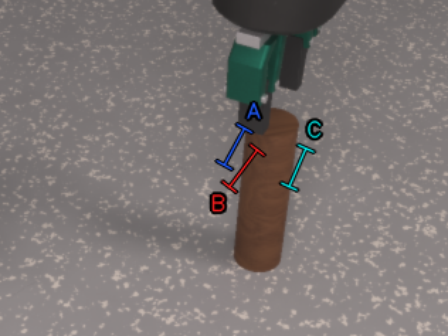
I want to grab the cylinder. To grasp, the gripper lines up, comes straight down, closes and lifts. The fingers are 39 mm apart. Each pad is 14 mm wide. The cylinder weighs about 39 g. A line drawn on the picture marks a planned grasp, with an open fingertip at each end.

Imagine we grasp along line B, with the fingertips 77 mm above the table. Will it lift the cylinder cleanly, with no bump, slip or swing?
No.
